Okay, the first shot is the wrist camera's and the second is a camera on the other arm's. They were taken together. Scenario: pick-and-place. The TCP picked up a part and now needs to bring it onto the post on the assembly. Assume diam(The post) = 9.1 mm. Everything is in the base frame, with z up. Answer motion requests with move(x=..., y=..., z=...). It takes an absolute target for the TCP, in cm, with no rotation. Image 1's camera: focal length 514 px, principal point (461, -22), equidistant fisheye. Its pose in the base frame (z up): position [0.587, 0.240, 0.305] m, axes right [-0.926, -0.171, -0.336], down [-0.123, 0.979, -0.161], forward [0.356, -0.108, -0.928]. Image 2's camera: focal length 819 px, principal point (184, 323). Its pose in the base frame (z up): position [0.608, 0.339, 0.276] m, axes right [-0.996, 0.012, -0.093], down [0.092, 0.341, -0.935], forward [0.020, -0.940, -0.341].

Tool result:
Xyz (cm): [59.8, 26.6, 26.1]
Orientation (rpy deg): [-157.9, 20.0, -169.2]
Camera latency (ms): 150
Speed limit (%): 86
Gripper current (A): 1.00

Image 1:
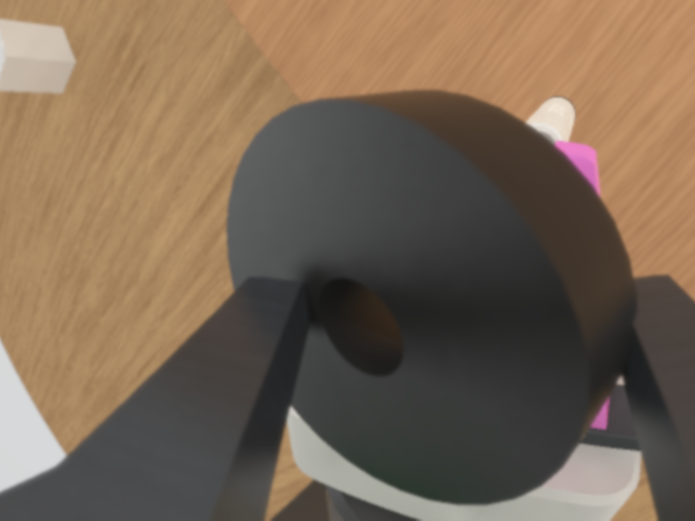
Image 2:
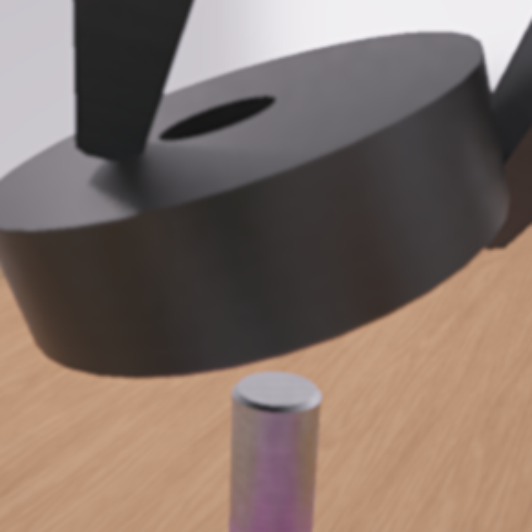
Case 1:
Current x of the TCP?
59.8
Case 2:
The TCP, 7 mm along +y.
move(x=59.8, y=27.3, z=26.1)
